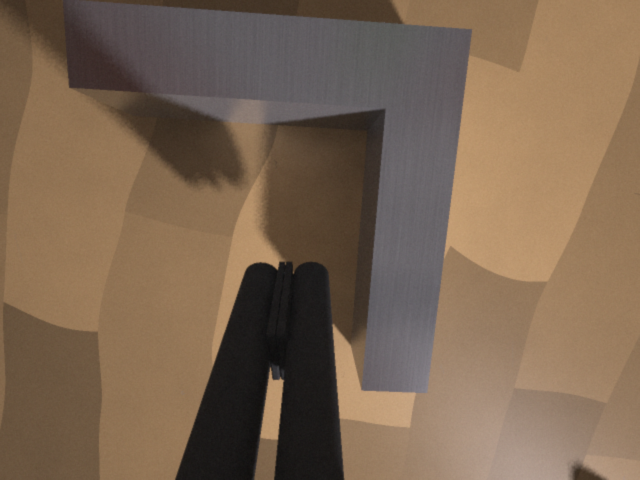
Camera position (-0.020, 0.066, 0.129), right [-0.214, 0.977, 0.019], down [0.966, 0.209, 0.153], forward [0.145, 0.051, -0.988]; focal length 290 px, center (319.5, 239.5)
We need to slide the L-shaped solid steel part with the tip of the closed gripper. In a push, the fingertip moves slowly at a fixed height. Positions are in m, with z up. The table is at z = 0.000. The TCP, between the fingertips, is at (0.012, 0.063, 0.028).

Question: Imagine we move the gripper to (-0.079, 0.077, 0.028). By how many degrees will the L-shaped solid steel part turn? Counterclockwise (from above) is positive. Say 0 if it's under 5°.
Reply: 0

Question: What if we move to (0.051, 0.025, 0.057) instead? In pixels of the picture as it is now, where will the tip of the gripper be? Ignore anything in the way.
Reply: (114, 419)

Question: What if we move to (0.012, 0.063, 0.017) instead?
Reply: (290, 273)
